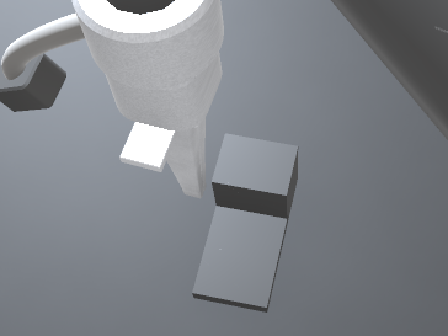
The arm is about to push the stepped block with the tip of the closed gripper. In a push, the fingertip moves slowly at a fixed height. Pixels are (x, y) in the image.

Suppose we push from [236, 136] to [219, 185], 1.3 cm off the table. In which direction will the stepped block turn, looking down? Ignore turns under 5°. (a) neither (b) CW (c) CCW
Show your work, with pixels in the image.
In the image, it goes mostly down.
The center of mass is at [252, 200].
The push's line passes left of the center of mass.
Pushing down, left of the center of mass, turns it counterclockwise.
Answer: c
